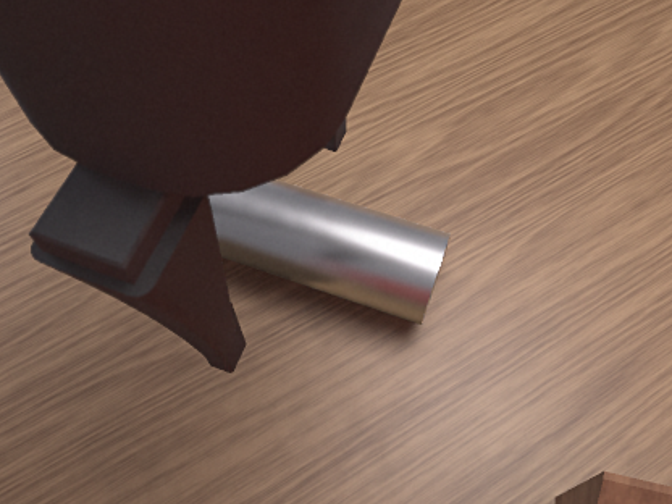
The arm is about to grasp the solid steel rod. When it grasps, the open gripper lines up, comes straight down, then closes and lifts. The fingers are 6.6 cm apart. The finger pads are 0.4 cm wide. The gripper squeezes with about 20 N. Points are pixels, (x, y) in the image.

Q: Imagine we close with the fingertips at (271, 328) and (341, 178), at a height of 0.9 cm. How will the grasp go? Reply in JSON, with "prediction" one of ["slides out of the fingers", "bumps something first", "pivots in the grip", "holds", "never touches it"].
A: {"prediction": "holds"}
